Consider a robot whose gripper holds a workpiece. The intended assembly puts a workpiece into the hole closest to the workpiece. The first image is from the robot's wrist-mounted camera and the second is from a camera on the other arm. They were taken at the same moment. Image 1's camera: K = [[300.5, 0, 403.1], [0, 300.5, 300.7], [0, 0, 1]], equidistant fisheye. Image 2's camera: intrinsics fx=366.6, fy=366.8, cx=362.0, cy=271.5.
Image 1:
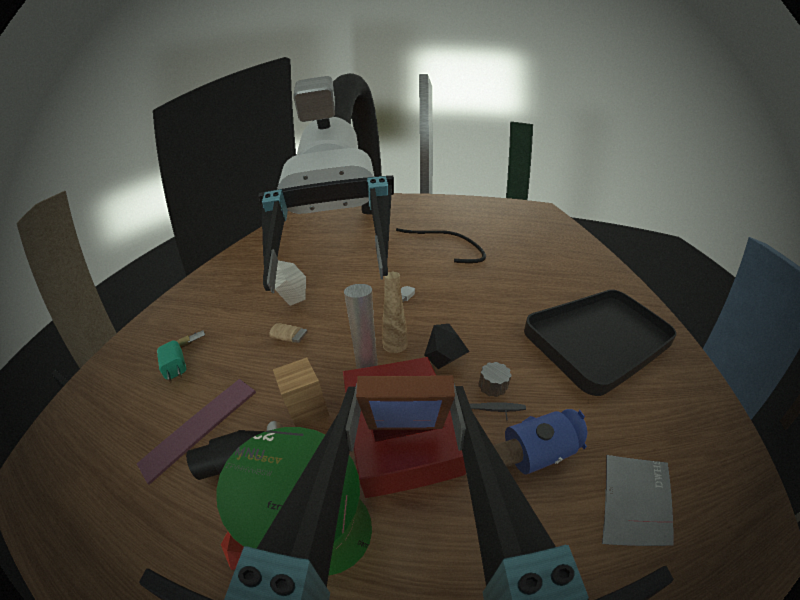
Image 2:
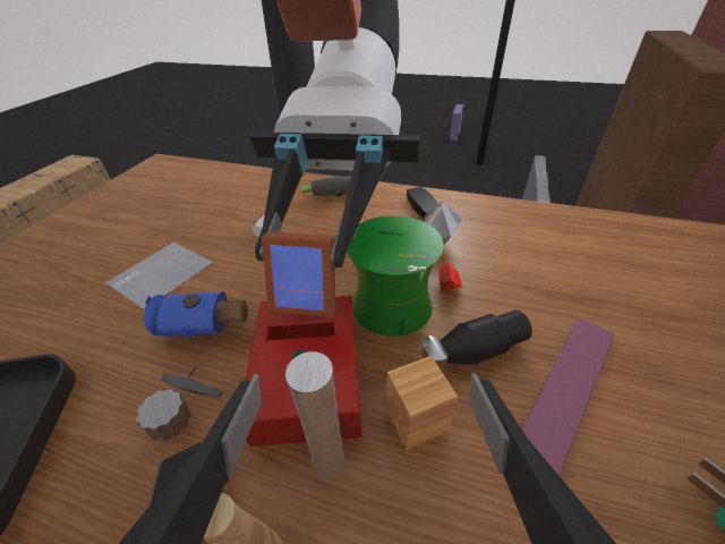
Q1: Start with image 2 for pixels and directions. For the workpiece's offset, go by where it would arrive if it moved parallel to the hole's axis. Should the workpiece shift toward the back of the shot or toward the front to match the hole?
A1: Toward the front
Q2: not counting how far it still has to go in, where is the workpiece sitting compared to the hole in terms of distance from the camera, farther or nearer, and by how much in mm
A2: farther, 4.2 mm
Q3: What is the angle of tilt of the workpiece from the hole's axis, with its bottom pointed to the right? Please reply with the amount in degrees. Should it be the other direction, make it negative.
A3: -7
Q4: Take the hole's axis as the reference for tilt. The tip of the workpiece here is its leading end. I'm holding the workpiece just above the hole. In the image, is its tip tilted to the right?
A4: No
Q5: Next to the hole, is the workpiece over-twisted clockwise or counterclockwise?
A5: clockwise
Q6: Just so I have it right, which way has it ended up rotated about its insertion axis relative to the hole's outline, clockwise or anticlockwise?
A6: Clockwise
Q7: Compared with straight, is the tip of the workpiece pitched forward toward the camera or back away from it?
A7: The tip is pitched forward toward the camera.
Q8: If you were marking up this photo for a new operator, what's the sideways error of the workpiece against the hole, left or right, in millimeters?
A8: Right, 3.4 mm
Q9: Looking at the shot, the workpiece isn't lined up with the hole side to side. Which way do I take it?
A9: Left
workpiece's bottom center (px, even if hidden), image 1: [405, 421]
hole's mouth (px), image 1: [407, 426]
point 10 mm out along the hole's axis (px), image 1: [407, 417]
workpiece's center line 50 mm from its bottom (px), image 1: [405, 387]
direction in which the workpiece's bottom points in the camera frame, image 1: [0.01, 0.65, 0.76]
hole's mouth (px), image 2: [300, 329]
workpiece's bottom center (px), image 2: [302, 311]
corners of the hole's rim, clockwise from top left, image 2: [269, 325], [333, 320], [333, 334], [266, 339]
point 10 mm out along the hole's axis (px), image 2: [298, 319]
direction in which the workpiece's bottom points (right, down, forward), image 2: [-0.01, 0.92, 0.39]
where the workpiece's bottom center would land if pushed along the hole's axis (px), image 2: [305, 324]
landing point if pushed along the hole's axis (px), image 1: [405, 433]
